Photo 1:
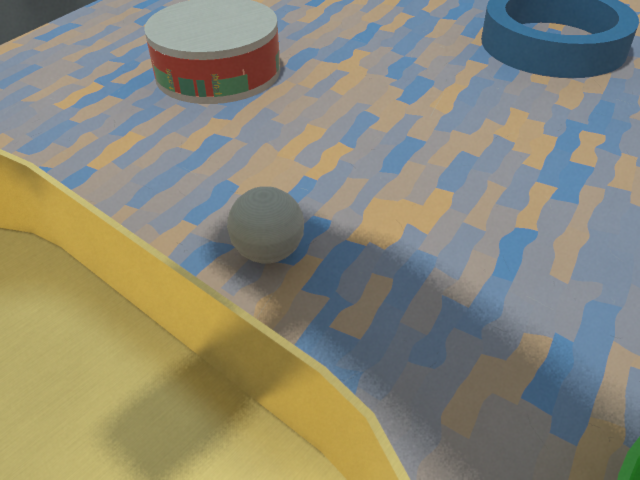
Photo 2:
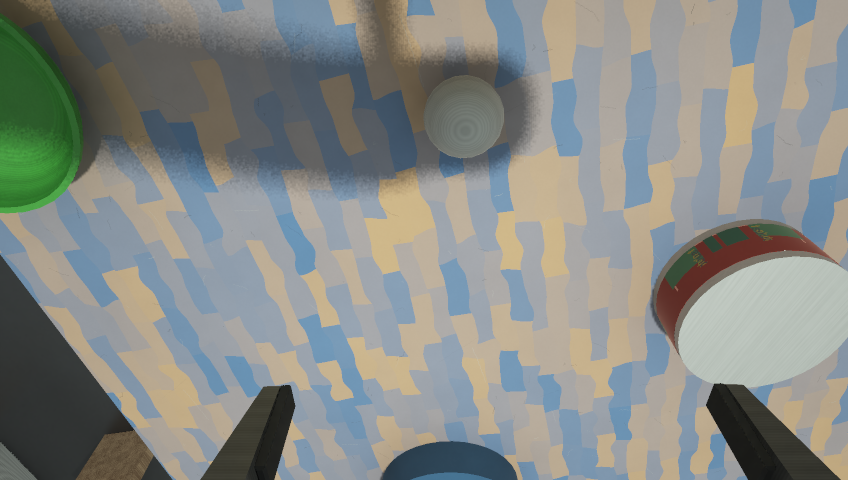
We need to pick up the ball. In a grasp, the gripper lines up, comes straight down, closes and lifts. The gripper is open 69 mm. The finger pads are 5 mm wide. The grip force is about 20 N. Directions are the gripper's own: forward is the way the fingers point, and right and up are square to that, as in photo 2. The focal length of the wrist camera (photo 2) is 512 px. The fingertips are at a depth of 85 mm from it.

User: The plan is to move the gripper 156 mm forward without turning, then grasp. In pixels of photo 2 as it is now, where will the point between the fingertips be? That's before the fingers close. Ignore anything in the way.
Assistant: (458, 108)

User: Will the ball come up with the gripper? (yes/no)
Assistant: yes

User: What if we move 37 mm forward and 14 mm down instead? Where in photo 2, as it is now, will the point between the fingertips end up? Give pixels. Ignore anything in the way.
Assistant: (479, 315)
